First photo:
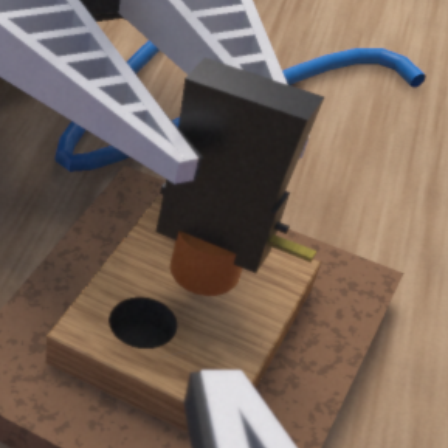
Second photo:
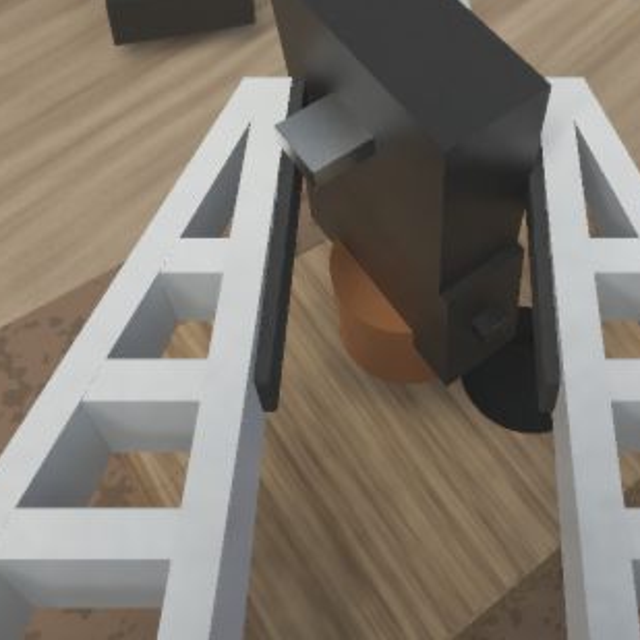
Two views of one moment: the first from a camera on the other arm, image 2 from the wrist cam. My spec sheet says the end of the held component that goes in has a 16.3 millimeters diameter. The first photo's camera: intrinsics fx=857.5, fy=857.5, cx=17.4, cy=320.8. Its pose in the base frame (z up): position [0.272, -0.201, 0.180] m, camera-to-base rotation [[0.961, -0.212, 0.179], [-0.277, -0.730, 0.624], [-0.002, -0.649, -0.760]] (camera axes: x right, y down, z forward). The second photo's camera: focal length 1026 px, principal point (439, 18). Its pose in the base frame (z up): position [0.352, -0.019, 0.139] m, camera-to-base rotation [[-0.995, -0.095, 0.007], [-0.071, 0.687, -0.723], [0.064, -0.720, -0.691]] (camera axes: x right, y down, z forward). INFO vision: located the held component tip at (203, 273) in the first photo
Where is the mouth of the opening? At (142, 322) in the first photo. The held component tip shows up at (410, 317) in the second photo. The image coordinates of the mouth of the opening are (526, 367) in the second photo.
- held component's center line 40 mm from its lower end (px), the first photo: (243, 127)
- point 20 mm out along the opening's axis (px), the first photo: (152, 264)
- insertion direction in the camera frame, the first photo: [0.00, 0.65, 0.76]
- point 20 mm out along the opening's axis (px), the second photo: (549, 277)
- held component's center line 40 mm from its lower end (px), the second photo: (400, 91)
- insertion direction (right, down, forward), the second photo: [-0.06, 0.72, 0.69]
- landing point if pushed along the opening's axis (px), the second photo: (406, 366)
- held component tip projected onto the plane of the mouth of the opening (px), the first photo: (196, 305)
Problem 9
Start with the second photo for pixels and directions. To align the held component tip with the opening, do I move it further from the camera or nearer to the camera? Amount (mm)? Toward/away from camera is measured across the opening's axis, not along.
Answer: further, 3.0 mm
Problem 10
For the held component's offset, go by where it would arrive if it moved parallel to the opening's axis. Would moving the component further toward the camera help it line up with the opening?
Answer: No
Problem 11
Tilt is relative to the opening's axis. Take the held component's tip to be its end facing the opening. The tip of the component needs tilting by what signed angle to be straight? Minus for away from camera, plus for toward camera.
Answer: +3°
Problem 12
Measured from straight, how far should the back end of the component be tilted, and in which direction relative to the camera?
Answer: 3°, away from the camera
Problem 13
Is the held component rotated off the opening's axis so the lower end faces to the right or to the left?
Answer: right
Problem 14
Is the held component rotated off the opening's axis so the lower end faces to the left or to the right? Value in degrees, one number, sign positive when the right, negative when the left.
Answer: 3
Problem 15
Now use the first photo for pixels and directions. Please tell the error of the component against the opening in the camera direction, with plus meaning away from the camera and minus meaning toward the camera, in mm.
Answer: +8.8 mm
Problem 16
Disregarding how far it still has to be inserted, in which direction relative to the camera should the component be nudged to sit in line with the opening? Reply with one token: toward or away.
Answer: toward
